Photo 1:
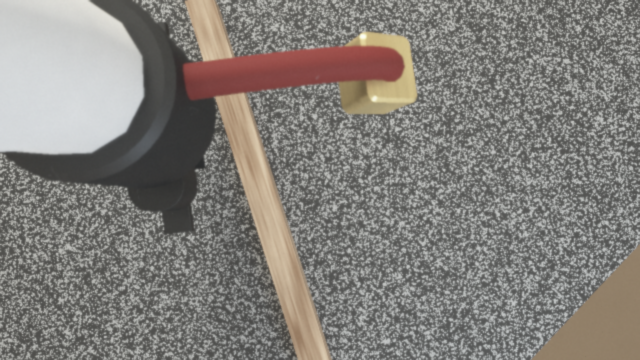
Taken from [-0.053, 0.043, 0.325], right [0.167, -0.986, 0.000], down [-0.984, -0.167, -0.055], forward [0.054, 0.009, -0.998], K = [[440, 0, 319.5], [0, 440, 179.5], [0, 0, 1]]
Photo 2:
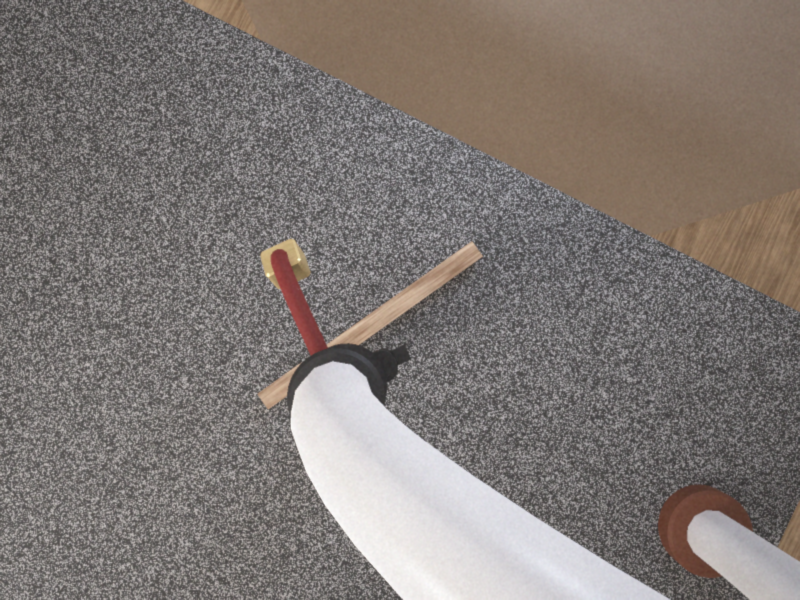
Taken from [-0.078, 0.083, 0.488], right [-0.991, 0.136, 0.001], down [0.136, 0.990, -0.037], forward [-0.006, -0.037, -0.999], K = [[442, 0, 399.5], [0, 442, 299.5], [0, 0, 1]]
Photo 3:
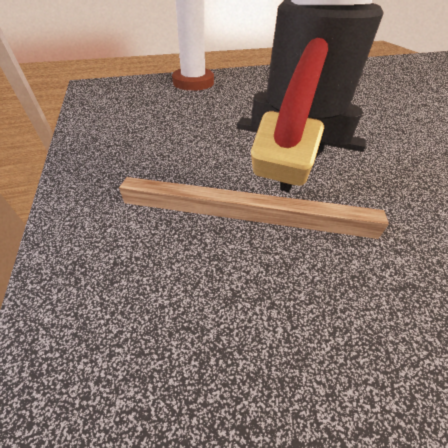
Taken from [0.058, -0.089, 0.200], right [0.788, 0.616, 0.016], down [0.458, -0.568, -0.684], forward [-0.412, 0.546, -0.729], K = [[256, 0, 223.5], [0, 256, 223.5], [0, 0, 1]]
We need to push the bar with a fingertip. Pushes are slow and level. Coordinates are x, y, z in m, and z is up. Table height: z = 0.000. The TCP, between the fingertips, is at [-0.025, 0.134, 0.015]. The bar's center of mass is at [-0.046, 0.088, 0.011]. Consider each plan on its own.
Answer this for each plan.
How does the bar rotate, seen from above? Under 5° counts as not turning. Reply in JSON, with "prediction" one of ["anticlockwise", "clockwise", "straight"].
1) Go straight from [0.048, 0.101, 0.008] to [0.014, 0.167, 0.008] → {"prediction": "anticlockwise"}
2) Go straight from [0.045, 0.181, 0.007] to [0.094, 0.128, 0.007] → {"prediction": "clockwise"}
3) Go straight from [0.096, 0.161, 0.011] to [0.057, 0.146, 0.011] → {"prediction": "straight"}
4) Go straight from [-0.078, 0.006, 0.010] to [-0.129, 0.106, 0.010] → {"prediction": "clockwise"}
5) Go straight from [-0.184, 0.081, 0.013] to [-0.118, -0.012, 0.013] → {"prediction": "anticlockwise"}
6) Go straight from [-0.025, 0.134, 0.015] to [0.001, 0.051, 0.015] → {"prediction": "clockwise"}
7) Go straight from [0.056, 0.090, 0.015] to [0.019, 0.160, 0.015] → {"prediction": "anticlockwise"}
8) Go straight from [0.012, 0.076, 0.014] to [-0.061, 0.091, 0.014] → {"prediction": "straight"}
